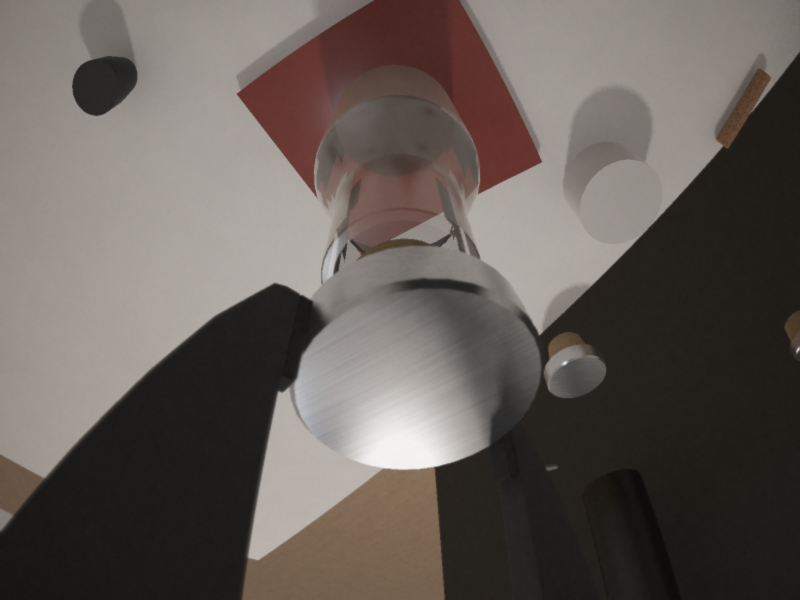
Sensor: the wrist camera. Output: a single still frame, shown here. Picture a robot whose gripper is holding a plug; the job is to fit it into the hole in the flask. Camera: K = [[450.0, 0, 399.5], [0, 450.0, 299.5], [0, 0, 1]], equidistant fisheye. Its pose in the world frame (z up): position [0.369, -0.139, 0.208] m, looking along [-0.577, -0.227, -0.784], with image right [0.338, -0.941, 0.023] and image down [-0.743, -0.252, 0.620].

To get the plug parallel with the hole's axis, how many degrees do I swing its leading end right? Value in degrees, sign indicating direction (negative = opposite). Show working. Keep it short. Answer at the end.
Leading end at [402, 289]
30 mm back along its center line: [420, 390]
If it were straight, that would be at [407, 402]
The difference has a component of 13.2 px right
At about 6.31 px/mm, that's 13.2 / 6.31 = 2.1 mm
Its back end leans asin(2.1 / 30) = 4° that way, so its leading end points left
Answer: 4
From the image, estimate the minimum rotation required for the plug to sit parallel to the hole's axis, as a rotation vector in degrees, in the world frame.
[-2, -6, 0]
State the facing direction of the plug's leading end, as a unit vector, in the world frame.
[-0.11, 0.03, -0.99]
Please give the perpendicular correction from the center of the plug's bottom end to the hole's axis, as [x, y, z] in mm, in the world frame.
[0.3, 0.1, 0.0]
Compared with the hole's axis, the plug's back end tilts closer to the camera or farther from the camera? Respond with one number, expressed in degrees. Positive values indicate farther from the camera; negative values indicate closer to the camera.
-5
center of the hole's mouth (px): [402, 281]
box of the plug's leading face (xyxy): [345, 238, 457, 334]
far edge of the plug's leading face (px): [404, 334]
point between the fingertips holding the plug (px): [409, 364]
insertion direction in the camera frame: [-0.02, -0.62, 0.78]
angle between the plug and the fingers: 8°
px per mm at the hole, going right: 4.7
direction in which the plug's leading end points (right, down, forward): [-0.09, -0.54, 0.84]
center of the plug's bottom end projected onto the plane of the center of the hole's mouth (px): [402, 282]
